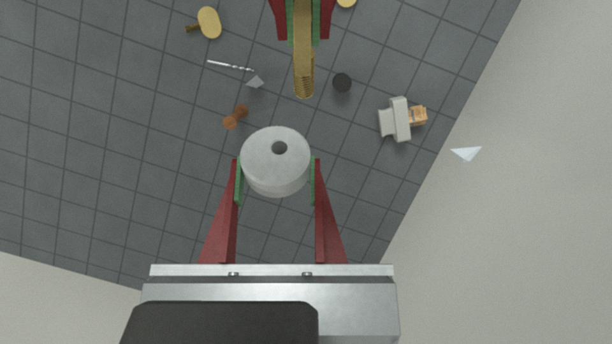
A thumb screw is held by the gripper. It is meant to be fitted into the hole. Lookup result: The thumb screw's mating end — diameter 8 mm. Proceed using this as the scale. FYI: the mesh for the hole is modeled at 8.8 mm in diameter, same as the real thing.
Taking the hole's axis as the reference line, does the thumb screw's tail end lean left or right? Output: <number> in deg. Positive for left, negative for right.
0
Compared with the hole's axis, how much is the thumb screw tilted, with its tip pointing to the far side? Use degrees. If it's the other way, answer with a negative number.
0
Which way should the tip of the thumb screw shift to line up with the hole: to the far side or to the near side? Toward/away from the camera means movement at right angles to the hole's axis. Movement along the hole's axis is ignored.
Far side
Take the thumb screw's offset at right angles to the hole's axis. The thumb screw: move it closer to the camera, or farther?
Farther
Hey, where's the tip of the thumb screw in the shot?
[304, 91]
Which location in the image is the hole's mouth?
[279, 146]
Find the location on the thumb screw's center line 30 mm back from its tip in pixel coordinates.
[303, 26]
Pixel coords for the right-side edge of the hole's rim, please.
[287, 146]
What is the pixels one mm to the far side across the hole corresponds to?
1.6
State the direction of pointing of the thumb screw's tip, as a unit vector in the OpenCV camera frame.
[0.00, 0.48, 0.88]
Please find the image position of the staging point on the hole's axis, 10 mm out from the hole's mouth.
[277, 136]
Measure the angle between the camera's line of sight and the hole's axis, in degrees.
33°
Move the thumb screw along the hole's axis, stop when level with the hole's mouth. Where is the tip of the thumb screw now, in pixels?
[305, 155]
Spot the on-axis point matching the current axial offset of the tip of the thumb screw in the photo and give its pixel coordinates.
[269, 82]
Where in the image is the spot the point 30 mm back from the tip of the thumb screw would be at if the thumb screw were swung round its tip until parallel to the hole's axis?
[302, 26]
